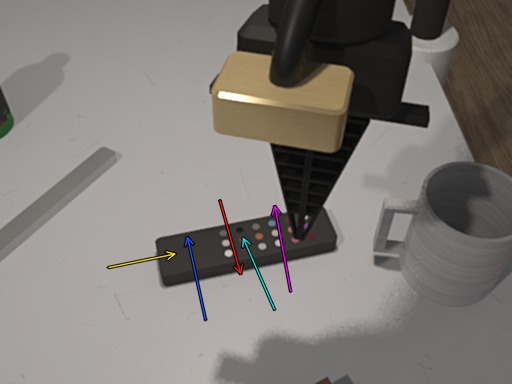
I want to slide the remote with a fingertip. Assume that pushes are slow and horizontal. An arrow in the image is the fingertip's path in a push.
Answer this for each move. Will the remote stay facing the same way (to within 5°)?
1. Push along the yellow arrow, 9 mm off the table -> Yes
